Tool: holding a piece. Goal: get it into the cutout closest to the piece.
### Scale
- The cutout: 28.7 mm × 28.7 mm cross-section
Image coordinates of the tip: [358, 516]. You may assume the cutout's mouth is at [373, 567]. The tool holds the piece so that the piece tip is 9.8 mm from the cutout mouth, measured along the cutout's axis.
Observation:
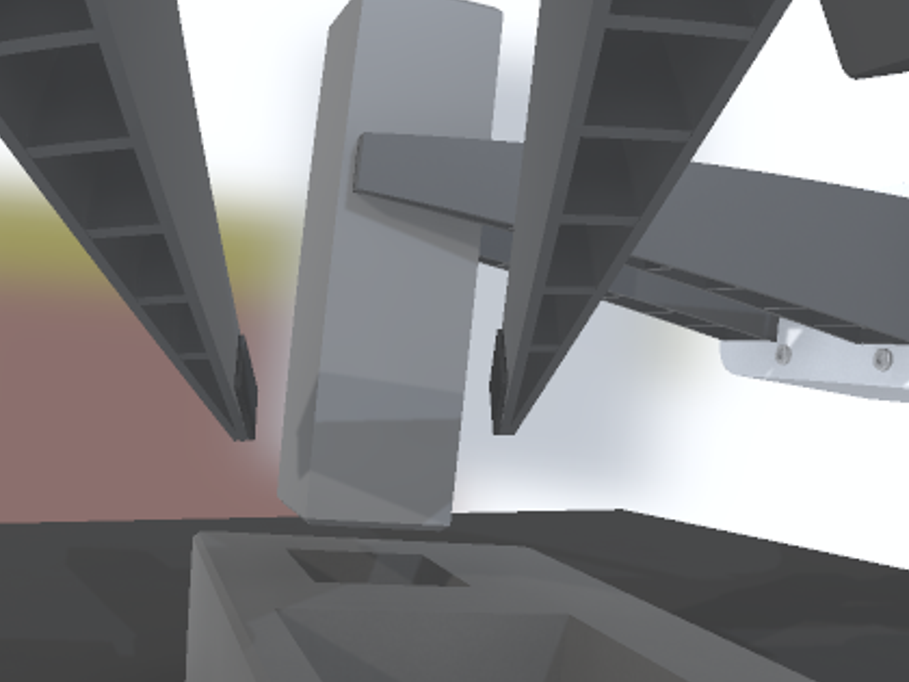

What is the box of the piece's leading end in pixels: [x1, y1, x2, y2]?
[283, 503, 440, 531]
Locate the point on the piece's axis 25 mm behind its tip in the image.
[372, 378]
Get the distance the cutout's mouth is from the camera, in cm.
17.7 cm
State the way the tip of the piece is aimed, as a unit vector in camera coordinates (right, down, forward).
[-0.10, 0.99, 0.14]
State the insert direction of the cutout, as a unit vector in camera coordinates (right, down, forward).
[-0.10, 0.99, 0.14]
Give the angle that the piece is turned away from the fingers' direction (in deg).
90.0
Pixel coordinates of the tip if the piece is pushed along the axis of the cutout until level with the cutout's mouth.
[353, 569]
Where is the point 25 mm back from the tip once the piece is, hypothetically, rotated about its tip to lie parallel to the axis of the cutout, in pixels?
[372, 378]
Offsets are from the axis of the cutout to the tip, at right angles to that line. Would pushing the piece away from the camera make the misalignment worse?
No
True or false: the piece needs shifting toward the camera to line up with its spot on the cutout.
False
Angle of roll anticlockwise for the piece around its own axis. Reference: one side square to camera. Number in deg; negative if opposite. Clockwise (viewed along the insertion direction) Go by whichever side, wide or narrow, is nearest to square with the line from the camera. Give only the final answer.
+16.4
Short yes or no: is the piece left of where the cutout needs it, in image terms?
Yes
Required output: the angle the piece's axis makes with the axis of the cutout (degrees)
0.0
